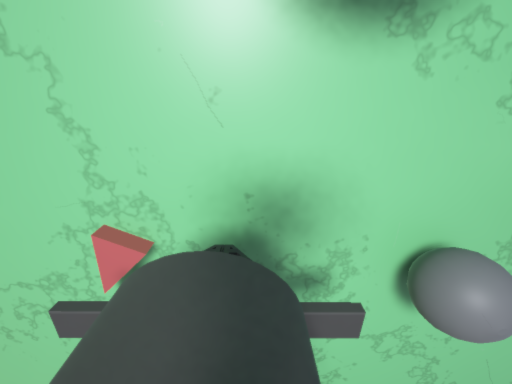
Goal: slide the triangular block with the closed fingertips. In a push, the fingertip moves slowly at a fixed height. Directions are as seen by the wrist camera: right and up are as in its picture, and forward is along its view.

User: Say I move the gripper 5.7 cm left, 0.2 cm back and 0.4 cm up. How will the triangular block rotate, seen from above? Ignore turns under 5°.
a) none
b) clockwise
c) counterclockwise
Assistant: c
